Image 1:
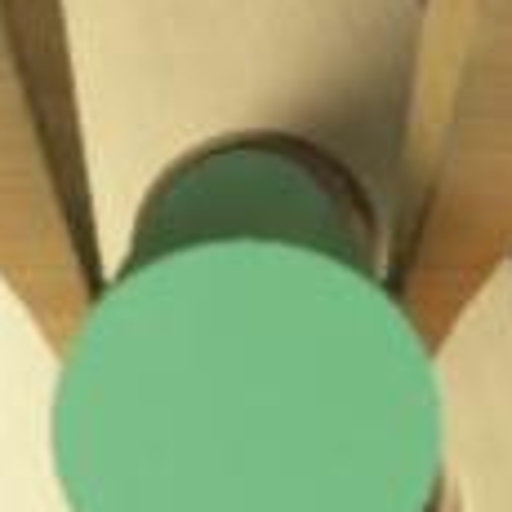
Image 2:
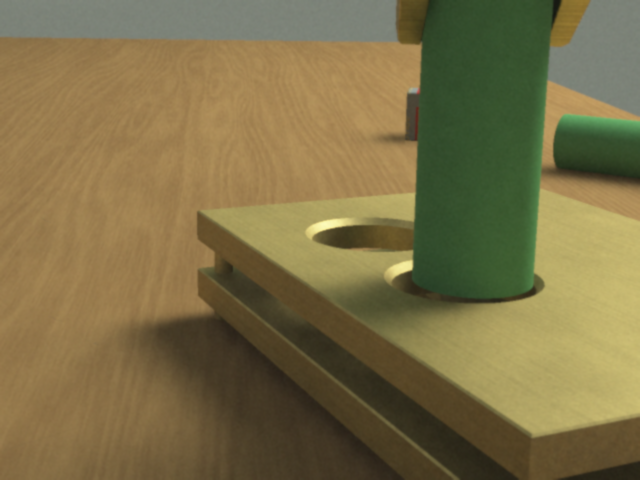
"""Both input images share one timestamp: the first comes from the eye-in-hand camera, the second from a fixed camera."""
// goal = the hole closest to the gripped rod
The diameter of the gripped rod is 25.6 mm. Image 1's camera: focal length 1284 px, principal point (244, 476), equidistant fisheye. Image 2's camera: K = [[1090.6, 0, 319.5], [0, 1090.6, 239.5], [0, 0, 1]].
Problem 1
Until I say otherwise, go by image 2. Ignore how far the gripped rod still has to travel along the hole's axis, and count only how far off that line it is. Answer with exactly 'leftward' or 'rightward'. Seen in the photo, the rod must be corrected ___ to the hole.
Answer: leftward

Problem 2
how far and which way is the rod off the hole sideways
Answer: 1.8 mm right

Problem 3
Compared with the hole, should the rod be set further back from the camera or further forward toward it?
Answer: Further back

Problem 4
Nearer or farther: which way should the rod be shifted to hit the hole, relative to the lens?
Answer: Farther
